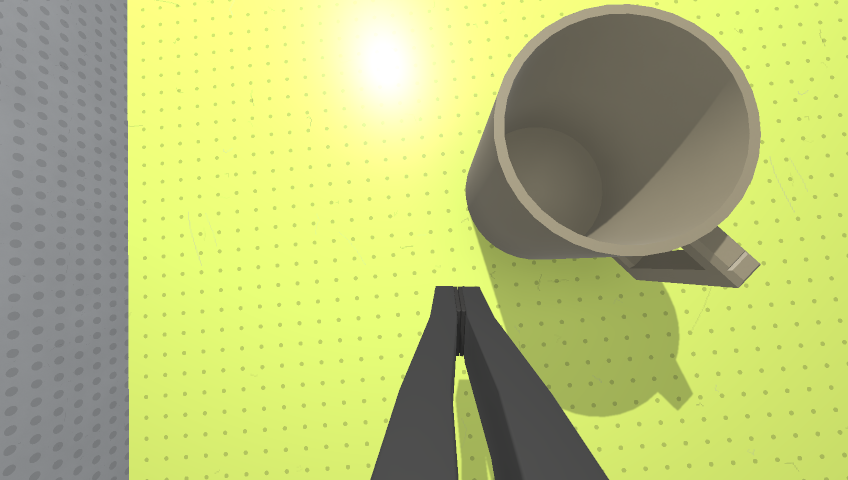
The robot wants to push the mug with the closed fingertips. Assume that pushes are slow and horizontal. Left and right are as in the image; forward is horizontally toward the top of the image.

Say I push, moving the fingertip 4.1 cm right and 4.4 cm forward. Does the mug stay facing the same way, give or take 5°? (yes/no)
yes

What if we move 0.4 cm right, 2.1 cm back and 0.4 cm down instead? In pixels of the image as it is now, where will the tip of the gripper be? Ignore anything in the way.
[464, 353]

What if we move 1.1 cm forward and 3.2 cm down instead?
[451, 277]
